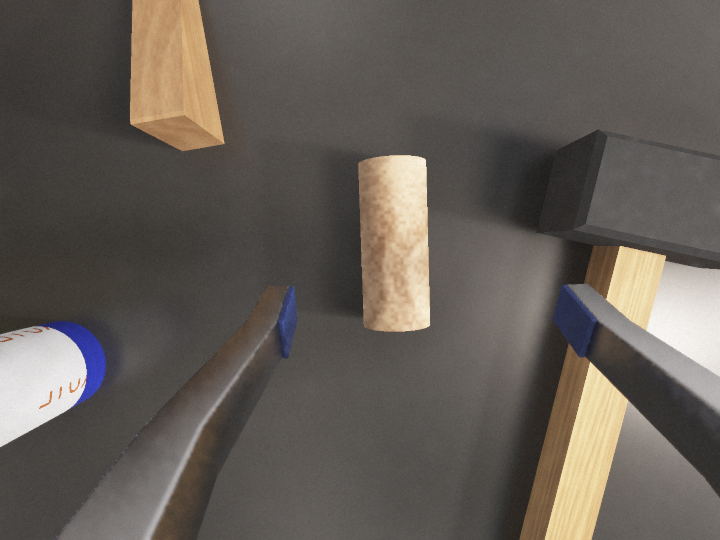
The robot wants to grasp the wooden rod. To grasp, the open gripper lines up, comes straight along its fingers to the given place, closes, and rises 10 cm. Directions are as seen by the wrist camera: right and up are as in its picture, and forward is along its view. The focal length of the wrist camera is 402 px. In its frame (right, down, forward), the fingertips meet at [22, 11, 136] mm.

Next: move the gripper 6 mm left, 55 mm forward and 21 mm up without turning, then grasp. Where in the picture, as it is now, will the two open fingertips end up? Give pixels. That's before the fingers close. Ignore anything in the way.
[301, 250] and [487, 249]

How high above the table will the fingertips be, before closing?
20 mm

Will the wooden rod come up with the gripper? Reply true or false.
true

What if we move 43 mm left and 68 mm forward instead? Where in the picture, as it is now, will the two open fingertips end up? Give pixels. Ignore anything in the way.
[232, 292] and [404, 291]

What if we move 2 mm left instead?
[288, 303] and [549, 302]

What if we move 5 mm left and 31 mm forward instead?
[297, 297] and [509, 296]

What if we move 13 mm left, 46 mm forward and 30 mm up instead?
[284, 228] and [478, 227]
